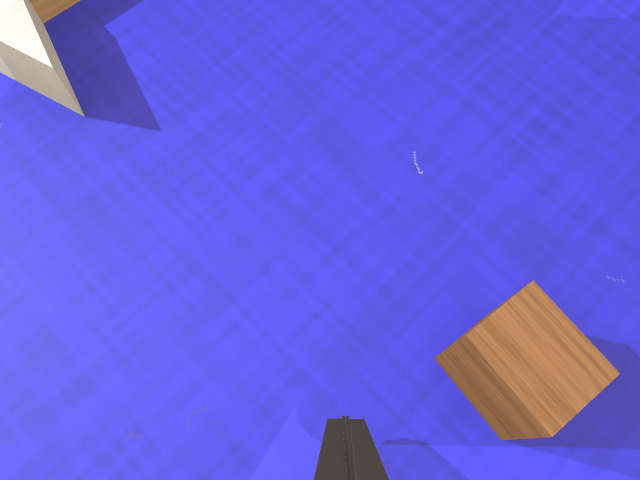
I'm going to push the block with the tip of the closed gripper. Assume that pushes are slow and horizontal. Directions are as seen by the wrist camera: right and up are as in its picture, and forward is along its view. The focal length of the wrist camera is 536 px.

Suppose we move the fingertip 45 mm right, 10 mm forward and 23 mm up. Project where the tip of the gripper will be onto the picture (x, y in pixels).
(510, 338)

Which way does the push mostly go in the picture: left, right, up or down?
right

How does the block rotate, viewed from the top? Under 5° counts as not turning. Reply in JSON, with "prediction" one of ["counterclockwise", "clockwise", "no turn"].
{"prediction": "clockwise"}
